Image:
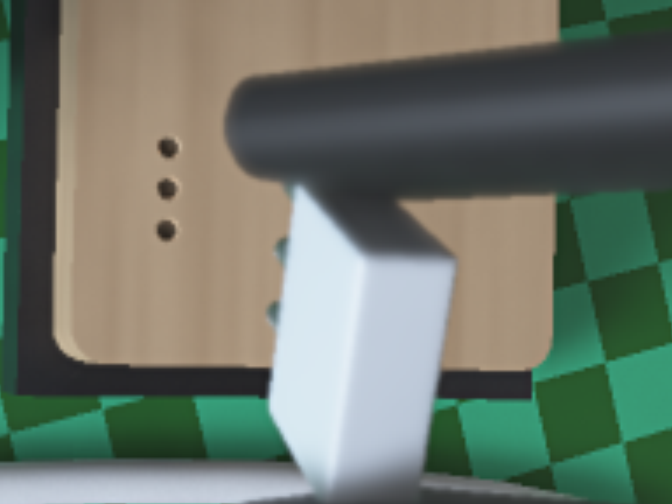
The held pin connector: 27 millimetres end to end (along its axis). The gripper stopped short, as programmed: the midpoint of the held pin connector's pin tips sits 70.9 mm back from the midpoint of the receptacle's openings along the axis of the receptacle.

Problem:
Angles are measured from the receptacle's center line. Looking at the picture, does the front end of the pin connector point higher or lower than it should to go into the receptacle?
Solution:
higher

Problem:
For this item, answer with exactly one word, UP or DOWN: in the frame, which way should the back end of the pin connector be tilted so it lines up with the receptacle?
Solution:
UP

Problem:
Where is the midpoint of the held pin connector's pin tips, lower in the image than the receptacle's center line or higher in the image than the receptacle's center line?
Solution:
lower

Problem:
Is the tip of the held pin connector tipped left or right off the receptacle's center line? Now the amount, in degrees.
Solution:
3 degrees right

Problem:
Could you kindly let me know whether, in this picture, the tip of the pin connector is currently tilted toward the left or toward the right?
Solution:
The tip is tilted toward the right.

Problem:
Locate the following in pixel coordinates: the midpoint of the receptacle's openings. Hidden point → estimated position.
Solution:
[168, 188]

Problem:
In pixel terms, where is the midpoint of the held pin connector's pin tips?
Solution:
[286, 249]

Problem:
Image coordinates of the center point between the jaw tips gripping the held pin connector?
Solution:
[317, 341]

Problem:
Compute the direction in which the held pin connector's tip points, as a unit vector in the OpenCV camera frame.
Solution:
[-0.26, -0.35, 0.90]

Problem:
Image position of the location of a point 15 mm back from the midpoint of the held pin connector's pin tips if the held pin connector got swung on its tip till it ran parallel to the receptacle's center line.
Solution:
[354, 237]
